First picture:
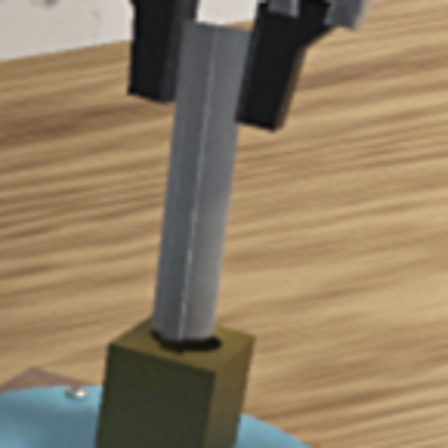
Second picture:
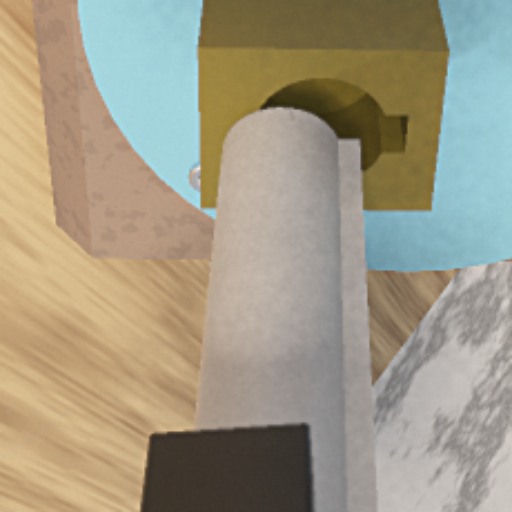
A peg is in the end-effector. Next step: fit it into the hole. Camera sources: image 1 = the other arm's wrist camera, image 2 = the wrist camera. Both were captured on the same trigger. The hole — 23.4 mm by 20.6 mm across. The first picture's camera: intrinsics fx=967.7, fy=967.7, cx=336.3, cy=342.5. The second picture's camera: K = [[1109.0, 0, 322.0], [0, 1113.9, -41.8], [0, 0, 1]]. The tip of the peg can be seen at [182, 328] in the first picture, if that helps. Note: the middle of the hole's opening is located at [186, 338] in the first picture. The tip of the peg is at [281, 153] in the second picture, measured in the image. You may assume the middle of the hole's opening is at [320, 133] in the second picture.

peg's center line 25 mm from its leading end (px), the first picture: [192, 243]
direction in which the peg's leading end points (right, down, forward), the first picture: [-0.16, 0.95, 0.28]
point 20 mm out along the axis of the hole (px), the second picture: [324, 227]
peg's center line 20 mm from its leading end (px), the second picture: [278, 254]
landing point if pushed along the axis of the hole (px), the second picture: [281, 150]
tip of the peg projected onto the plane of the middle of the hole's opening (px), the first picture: [182, 330]
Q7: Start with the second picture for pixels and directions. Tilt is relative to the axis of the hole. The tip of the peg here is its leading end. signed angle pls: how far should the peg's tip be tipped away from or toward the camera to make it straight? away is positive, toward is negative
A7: +2.7°
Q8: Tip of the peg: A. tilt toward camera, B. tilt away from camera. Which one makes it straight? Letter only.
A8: B
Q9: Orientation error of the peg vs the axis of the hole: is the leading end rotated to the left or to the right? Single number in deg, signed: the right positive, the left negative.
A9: 1.4
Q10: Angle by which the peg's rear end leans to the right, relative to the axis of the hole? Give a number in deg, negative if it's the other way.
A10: -1.4
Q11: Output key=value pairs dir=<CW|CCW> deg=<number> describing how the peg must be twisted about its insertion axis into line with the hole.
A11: dir=CW deg=4.5
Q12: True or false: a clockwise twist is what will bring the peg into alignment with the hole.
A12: True
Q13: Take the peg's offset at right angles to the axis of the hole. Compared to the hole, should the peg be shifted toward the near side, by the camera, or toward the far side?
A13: Toward the near side, 3.1 mm.
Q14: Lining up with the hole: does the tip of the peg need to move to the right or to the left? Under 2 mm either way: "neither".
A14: right
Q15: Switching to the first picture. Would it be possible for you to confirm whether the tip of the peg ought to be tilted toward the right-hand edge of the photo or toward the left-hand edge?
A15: It ought to be tilted toward the left-hand edge.
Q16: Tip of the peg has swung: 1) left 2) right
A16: 2
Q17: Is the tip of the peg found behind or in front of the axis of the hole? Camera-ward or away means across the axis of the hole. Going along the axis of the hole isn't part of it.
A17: behind
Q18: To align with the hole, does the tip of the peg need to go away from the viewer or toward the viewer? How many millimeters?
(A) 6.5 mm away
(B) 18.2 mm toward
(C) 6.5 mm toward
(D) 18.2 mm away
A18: C
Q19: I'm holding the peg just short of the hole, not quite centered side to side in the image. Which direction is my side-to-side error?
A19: Leftward.
